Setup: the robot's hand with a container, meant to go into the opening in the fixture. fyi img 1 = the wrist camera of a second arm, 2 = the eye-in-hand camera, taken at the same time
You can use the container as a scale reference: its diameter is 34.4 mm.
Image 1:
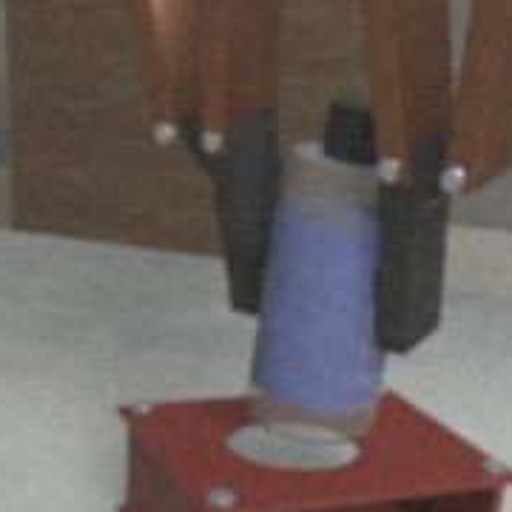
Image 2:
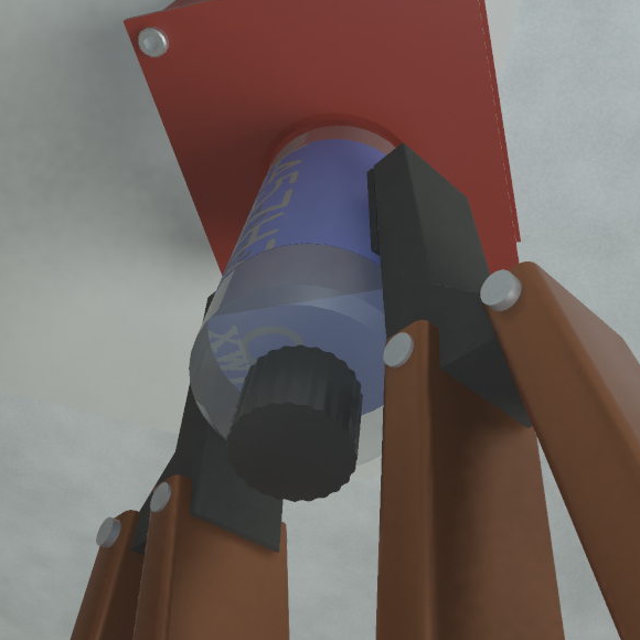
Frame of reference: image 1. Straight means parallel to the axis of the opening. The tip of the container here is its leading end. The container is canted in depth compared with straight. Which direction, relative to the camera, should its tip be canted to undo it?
Toward the camera
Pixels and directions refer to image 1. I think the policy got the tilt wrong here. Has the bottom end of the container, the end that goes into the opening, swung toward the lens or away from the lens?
away
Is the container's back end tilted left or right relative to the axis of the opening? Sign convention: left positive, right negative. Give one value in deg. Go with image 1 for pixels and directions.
-5.1
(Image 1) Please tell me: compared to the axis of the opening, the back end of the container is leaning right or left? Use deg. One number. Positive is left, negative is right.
-5.1
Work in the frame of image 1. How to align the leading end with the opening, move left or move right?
Left
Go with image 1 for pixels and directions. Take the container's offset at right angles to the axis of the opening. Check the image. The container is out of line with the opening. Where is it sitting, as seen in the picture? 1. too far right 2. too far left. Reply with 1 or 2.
1
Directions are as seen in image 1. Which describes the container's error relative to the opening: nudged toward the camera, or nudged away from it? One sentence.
It's nudged toward the camera.
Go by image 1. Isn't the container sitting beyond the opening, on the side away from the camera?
No
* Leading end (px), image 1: (307, 419)
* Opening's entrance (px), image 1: (293, 439)
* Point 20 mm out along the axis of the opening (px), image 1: (299, 369)
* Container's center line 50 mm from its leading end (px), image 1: (342, 234)
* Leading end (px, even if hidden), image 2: (341, 195)
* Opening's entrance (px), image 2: (339, 192)
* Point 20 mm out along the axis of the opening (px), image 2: (324, 237)
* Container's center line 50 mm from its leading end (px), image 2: (317, 322)
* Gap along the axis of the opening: 6.7 mm
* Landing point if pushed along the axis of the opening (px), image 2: (346, 181)
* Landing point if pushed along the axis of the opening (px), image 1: (305, 442)
